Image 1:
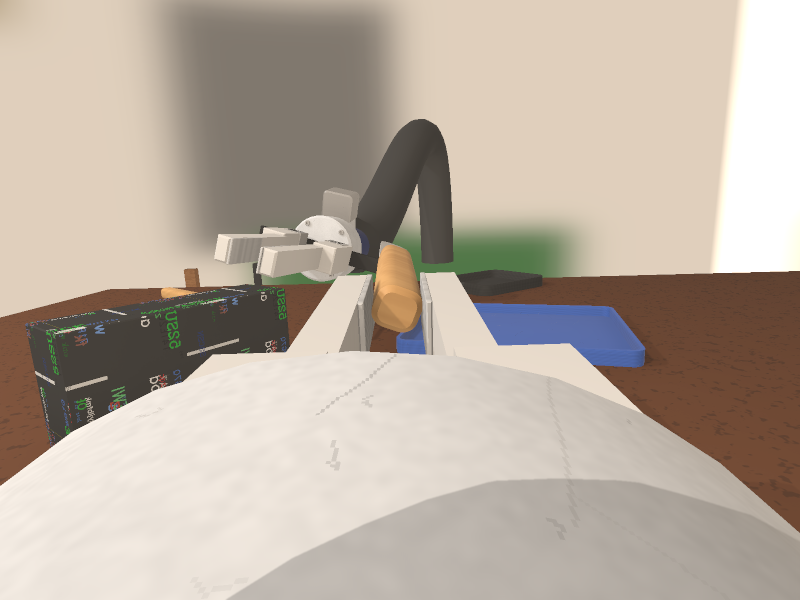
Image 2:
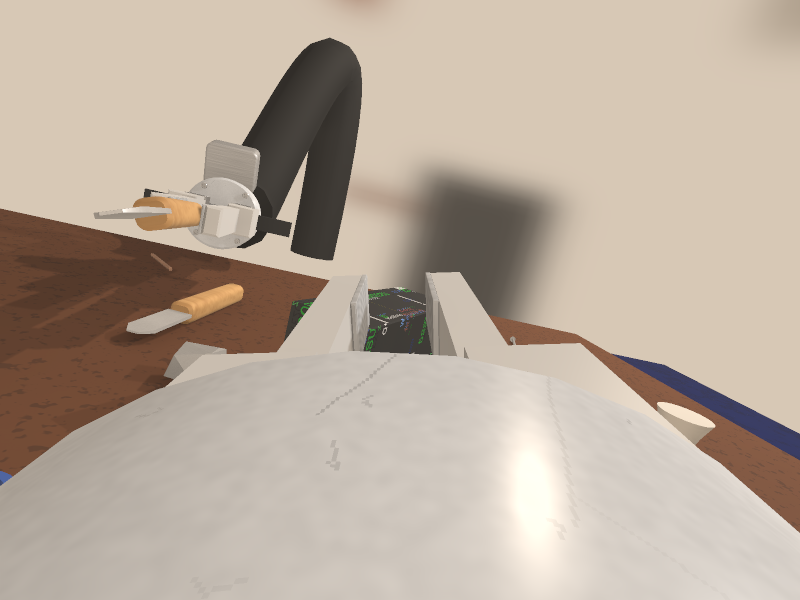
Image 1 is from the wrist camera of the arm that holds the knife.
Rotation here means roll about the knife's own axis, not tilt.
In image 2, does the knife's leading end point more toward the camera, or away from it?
Toward
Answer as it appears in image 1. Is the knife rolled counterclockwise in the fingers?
No
